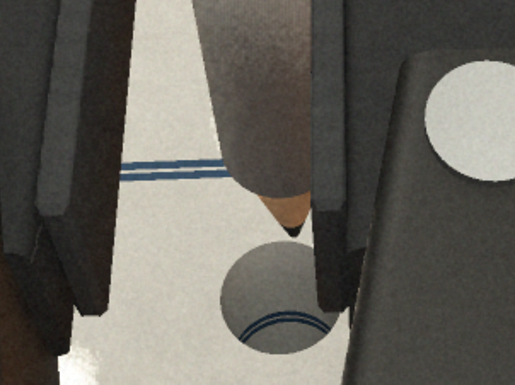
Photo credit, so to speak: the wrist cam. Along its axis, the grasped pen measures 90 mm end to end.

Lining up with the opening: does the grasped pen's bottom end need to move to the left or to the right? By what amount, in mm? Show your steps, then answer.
Bottom at [293, 232], opening at [281, 296]
Gap along the axis ≈ 2.7 mm
Pushed straight in, it lands at [295, 251]
Its miss has a component of 16.8 px to the right
Scale that way ≈ 12.94 px/mm
Offset = 16.8 / 12.94 = 1.3 mm
Final answer: 1.3 mm left
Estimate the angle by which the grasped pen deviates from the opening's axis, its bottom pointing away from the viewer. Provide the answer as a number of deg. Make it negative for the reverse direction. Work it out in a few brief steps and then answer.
Bottom at [293, 232]
20 mm back along its center line: [277, 100]
If it were straight, that would be at [283, 72]
The difference has a component of 26.1 px toward the viewer
At about 12.0 px/mm, that's 26.1 / 12.0 = 2.2 mm
Its rear end leans asin(2.2 / 20) = 6° that way, so its bottom points away from the viewer
Final answer: 6
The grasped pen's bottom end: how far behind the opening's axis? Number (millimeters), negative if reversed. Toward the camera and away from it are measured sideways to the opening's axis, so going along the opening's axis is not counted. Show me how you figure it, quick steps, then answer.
Bottom at [293, 232], opening at [281, 296]
Gap along the axis ≈ 2.7 mm
Pushed straight in, it lands at [295, 251]
Its miss has a component of 43.6 px away from the viewer
Scale that way ≈ 11.72 px/mm
Offset = 43.6 / 11.72 = 3.7 mm
Final answer: 3.7
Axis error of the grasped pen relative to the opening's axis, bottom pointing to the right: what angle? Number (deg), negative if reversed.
2
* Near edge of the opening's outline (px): [285, 354]
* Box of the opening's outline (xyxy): [220, 241, 342, 354]
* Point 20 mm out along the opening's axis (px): [269, 142]
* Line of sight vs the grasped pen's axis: 26 degrees
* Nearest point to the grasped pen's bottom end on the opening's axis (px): [280, 277]
